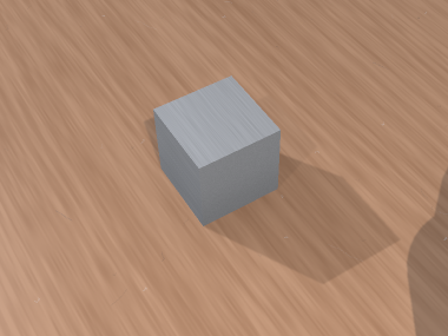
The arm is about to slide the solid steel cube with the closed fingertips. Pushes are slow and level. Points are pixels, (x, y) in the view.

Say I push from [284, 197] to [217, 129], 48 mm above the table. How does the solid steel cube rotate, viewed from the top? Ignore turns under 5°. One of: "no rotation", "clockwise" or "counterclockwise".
no rotation
